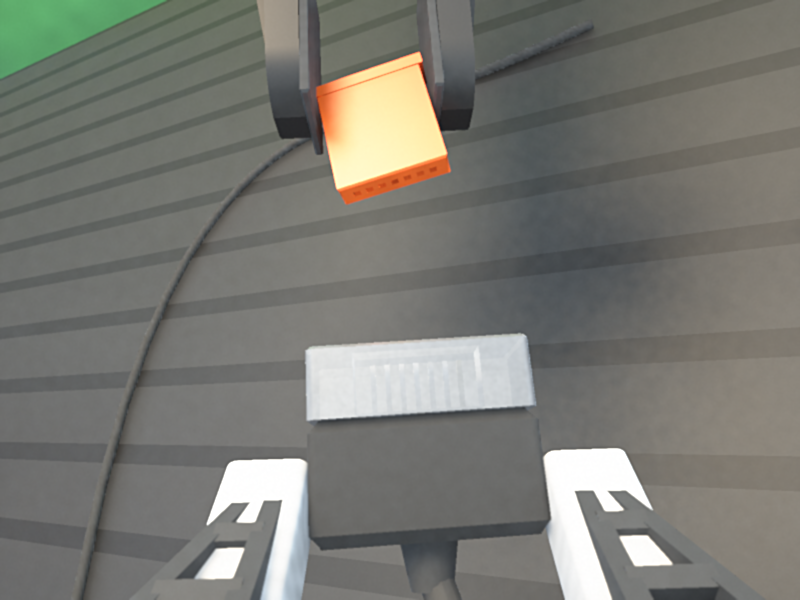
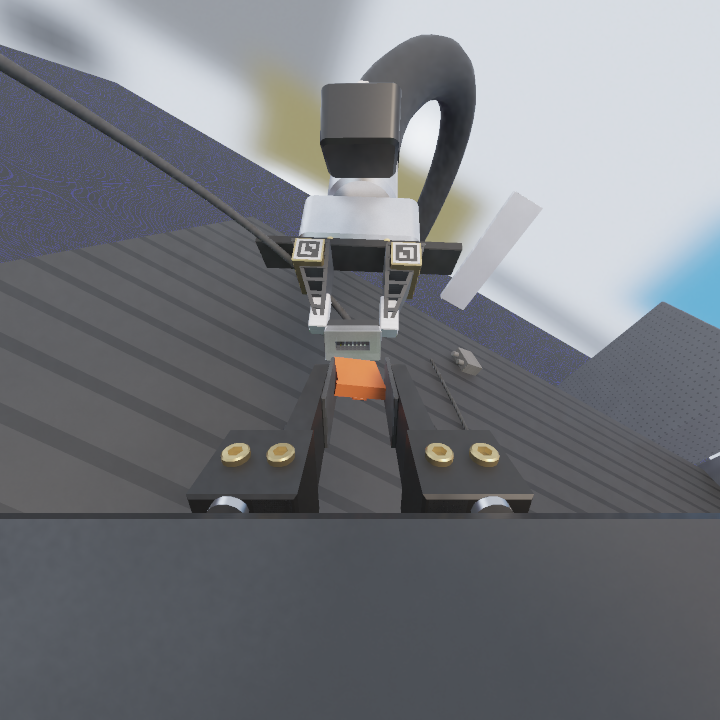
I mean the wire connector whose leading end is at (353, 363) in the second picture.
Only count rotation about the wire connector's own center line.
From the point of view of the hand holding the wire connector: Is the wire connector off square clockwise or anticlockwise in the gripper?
Clockwise
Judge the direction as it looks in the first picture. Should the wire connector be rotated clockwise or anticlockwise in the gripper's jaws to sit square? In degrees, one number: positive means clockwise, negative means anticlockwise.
12
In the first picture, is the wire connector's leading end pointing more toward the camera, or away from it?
Toward
